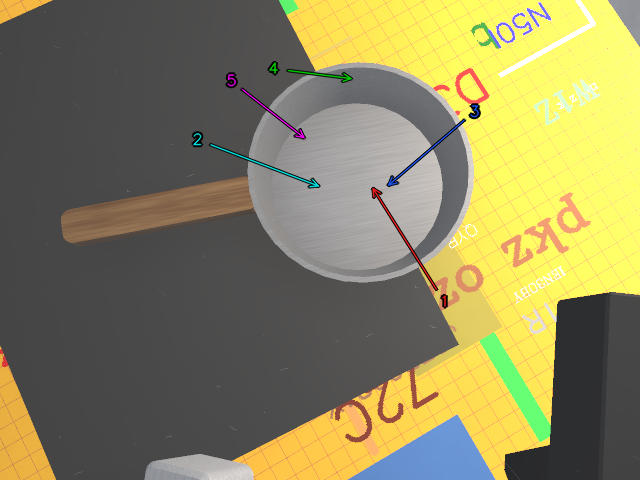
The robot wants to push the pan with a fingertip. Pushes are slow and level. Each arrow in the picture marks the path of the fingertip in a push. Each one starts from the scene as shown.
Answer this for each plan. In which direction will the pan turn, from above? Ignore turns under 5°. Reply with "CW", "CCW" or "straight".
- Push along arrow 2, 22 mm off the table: CCW
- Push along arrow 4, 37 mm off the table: CW
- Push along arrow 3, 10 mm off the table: CW
